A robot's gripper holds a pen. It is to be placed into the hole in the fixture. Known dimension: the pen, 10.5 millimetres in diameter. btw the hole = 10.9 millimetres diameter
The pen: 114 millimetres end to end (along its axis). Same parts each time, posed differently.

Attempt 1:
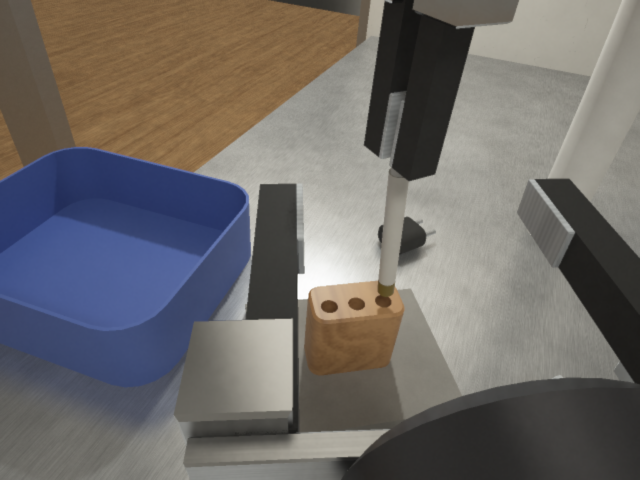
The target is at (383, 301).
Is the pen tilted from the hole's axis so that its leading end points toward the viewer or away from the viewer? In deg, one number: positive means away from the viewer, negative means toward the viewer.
4
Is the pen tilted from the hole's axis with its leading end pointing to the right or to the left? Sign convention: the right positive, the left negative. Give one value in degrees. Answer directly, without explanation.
4
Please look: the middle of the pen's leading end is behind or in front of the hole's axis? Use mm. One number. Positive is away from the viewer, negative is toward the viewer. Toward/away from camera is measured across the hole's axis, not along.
0
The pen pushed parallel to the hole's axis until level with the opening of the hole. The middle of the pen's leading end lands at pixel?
(383, 301)

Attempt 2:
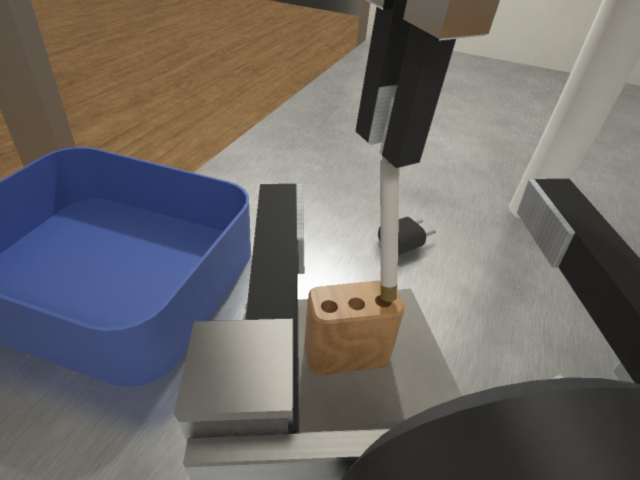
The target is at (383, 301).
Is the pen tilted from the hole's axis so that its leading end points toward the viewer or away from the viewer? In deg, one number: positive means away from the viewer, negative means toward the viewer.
-11
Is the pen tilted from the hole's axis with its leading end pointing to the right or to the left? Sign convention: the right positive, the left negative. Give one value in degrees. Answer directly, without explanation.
11
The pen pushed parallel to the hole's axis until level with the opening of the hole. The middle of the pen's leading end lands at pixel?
(387, 301)

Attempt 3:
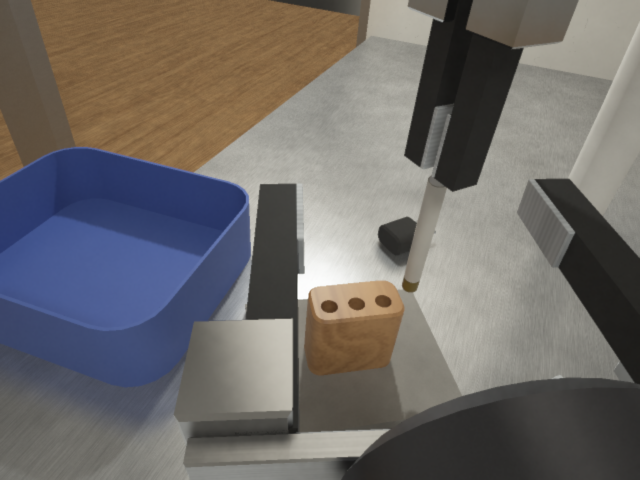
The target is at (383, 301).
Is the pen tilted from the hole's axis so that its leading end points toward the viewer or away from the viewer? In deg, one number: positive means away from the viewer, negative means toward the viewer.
8
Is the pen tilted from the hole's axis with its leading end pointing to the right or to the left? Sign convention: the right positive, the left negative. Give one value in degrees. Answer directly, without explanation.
1
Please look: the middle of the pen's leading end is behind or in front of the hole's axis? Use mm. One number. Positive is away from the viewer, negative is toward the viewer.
15
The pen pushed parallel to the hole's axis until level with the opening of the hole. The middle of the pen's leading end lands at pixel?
(408, 290)

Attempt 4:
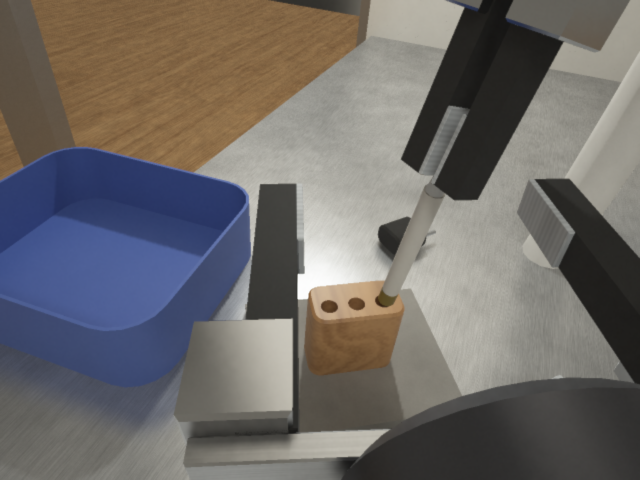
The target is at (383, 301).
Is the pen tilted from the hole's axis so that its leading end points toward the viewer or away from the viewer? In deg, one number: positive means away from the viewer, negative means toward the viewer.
6
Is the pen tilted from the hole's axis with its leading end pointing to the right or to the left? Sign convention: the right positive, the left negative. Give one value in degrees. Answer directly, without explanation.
-6
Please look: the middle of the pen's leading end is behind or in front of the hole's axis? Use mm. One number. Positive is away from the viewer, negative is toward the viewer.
-8
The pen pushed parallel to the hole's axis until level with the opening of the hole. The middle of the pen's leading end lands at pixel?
(383, 310)

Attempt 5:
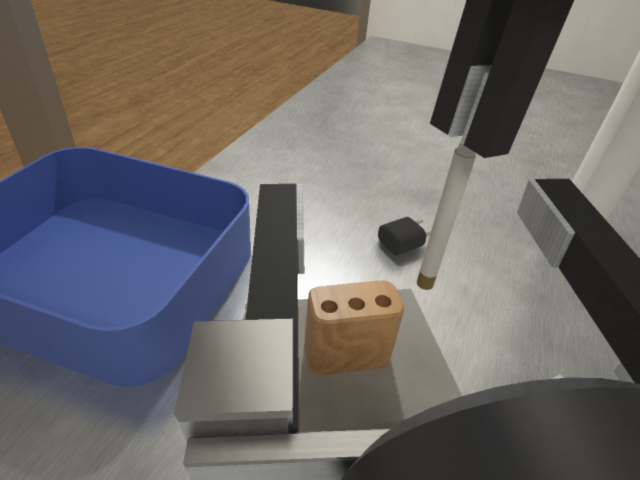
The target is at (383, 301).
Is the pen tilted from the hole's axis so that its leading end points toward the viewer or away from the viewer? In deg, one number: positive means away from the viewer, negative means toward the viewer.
0
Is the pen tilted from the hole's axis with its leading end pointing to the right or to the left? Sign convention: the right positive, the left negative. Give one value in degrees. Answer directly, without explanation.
0
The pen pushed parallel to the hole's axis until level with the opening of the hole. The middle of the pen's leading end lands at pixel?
(417, 308)

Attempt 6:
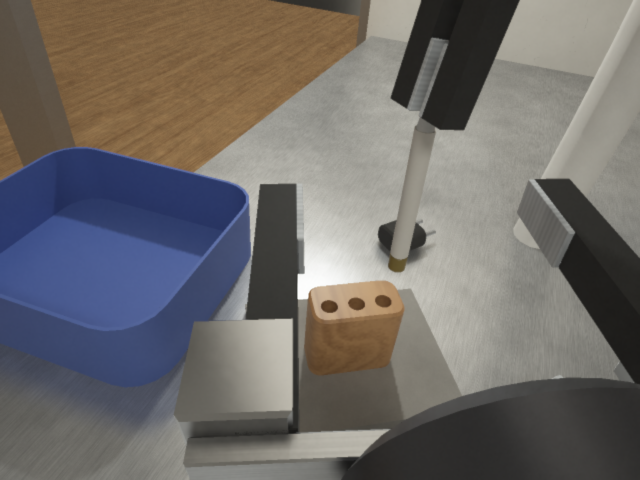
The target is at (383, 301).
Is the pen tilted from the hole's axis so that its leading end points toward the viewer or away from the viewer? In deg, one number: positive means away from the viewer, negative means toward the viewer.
-1
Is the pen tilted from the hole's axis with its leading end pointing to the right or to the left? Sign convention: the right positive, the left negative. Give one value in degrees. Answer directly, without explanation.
1
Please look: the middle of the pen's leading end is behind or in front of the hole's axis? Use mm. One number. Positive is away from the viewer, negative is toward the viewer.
2
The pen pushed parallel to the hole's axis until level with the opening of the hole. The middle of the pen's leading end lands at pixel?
(388, 299)

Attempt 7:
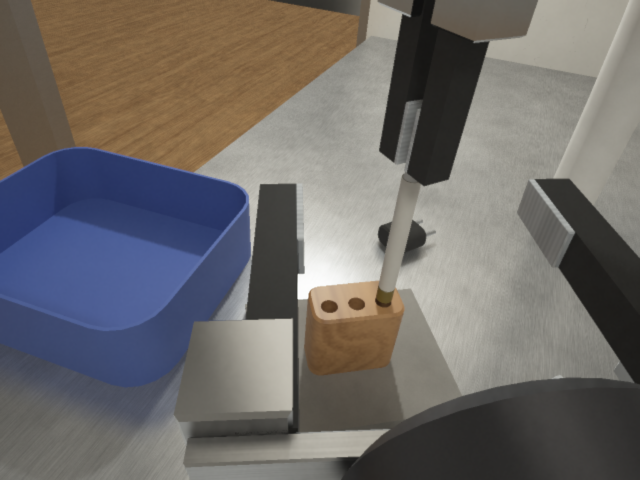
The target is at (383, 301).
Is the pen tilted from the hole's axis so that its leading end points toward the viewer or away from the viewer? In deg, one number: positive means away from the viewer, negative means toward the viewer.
0
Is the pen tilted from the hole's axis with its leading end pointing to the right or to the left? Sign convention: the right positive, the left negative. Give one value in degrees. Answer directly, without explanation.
0
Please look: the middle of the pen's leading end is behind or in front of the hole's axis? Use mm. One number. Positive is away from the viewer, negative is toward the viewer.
0
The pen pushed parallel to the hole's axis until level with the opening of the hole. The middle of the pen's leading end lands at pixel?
(383, 301)

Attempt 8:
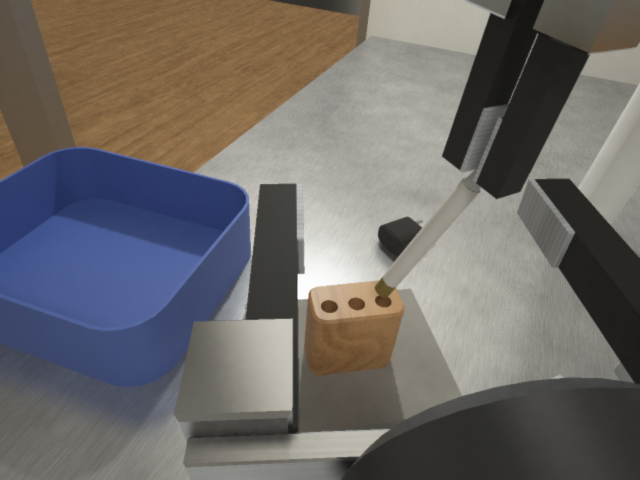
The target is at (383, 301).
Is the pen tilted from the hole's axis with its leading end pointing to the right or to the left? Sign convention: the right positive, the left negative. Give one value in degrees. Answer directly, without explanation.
-20
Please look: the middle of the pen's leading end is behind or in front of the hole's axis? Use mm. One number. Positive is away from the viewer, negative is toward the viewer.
-5
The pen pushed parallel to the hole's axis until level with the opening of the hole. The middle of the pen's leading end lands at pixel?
(378, 305)
